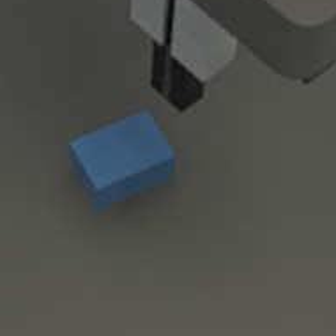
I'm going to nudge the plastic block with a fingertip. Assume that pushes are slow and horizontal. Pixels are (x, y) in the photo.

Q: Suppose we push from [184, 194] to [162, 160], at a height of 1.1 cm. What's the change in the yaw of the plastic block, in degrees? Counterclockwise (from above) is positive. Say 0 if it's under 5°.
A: 32
